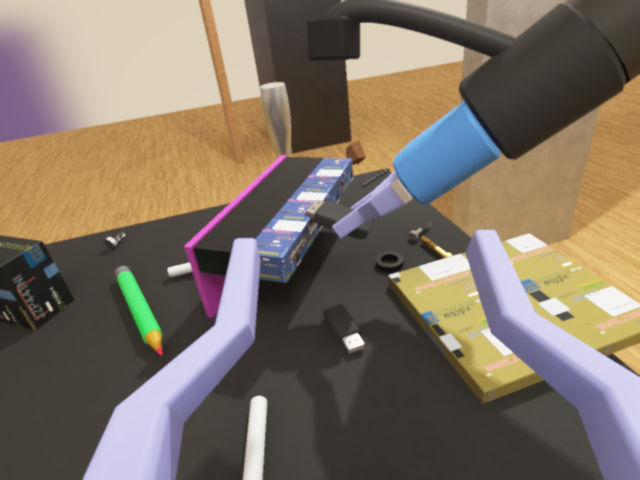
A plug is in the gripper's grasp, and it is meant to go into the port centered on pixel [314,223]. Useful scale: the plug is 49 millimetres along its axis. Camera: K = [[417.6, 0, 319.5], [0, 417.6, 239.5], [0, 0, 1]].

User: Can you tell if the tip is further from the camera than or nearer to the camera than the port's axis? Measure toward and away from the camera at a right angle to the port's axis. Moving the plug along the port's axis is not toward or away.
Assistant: nearer
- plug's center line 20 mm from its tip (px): [334, 215]
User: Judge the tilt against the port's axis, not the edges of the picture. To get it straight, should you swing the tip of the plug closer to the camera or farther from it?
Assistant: farther
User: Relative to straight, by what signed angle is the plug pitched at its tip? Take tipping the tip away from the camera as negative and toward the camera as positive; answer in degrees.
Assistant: +10°
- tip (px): [311, 206]
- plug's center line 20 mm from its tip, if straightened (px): [335, 208]
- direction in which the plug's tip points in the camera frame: [-0.92, -0.36, 0.14]
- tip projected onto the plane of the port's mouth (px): [308, 206]
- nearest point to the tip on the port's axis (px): [317, 223]
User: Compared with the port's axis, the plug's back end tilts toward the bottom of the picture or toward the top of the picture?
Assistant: down
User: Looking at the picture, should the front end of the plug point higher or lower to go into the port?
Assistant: lower
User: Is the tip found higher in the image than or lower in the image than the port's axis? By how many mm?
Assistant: 13.1 mm higher
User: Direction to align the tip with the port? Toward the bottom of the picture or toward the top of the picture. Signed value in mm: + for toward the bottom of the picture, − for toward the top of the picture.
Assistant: 13.1
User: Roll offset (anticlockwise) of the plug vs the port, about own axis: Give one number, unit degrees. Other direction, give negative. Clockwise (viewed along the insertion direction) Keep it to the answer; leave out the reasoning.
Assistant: -11
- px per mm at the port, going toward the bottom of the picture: 1.2
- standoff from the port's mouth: 2.6 mm
